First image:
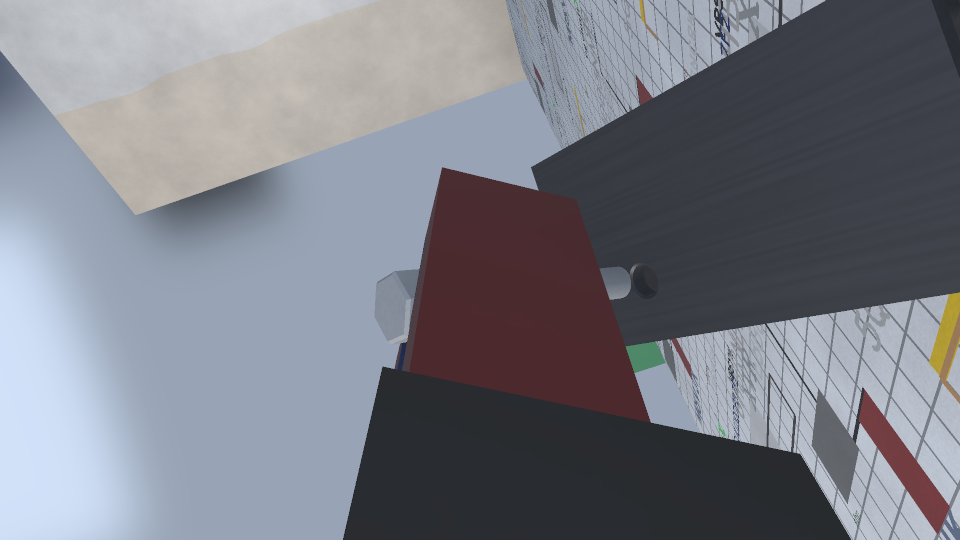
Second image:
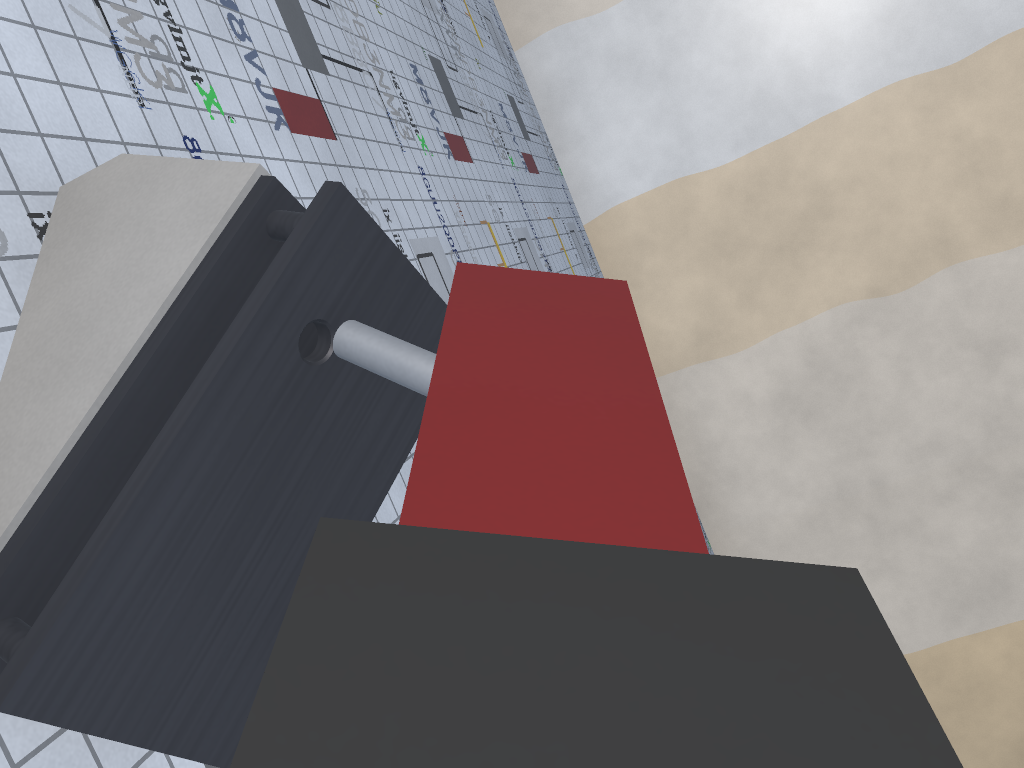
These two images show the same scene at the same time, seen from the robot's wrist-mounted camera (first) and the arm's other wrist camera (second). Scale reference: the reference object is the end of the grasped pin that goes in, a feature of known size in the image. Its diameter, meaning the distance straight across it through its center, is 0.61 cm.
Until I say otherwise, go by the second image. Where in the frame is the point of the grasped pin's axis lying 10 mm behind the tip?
(397, 360)
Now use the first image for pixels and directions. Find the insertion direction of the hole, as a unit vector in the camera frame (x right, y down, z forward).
[0.80, -0.25, 0.54]
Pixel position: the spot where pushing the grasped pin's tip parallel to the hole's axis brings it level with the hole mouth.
(633, 277)
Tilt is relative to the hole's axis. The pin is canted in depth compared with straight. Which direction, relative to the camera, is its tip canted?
Away from the camera
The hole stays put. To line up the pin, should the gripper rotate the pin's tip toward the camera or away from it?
Rotate the tip 5° toward the camera.
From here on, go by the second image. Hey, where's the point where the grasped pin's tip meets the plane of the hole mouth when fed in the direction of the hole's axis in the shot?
(329, 334)
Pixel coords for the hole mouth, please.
(317, 342)
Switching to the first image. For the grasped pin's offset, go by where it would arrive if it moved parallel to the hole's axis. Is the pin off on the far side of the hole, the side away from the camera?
Yes
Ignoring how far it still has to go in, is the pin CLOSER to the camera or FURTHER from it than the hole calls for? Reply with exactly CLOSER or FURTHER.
FURTHER
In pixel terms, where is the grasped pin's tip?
(618, 282)
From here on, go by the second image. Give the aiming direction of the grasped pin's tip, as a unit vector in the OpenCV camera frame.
[-0.82, -0.34, 0.47]
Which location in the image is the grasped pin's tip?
(347, 338)
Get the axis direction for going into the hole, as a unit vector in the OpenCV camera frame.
[-0.79, -0.19, 0.58]
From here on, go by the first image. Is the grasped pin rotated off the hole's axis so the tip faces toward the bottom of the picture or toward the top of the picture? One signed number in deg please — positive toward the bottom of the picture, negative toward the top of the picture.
9
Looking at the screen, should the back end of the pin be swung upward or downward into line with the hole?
downward
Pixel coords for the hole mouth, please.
(643, 281)
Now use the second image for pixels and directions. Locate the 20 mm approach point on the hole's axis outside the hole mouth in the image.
(412, 366)
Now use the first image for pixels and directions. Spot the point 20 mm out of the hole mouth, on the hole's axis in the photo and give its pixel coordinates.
(566, 310)
